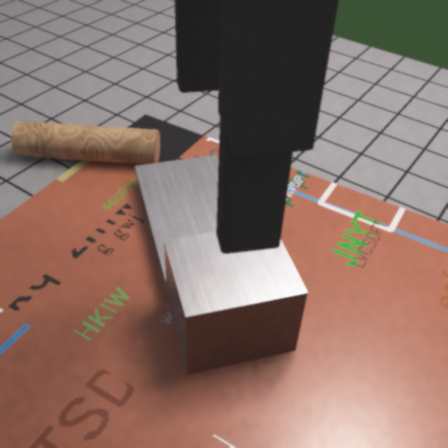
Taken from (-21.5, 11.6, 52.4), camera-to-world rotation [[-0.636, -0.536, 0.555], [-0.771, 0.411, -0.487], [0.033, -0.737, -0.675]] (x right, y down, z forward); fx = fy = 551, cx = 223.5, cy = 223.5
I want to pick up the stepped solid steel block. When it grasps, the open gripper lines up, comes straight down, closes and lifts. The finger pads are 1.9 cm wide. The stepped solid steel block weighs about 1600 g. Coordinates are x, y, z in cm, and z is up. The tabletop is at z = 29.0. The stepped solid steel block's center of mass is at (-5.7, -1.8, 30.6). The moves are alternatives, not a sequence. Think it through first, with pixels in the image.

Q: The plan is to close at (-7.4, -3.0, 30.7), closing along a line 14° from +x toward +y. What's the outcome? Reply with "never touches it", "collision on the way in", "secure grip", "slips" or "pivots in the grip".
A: Open fingertips: (185, 233) and (328, 312)
Their height above the table: 1.7 cm
Way in: clear.
The fingers overlap it by 2.8 cm from their tips.
They meet a corner or a slope.
That's too steep for friction to hold.
Answer: slips

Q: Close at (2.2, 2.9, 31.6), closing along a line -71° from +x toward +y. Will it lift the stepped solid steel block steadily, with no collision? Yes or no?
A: Open fingertips: (2, 255) and (116, 166)
Their height above the table: 2.6 cm
Way in: clear.
Between the pads: nothing. They close 6.6 cm to the side of it.
Answer: No
